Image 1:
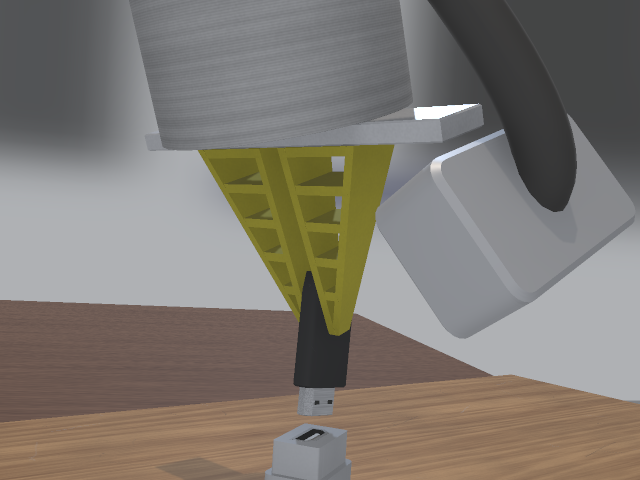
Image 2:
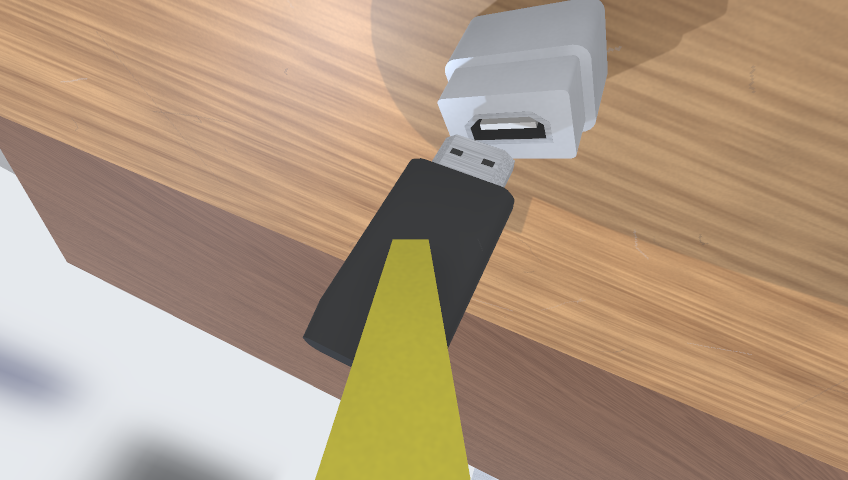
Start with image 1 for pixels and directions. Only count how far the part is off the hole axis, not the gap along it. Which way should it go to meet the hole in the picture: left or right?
Left
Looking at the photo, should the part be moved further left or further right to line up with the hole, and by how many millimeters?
Further left, 1.3 mm
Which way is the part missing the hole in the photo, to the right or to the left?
It's missing it to the right.
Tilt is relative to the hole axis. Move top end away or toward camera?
toward
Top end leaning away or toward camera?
away
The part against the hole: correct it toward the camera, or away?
toward the camera
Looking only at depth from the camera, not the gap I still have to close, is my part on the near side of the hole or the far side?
It's on the far side.
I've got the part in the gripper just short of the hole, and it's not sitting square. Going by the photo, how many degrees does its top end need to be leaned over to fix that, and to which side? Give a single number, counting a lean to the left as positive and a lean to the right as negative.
2°
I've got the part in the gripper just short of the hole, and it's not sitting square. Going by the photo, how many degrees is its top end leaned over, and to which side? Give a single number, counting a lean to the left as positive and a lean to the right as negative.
-2°
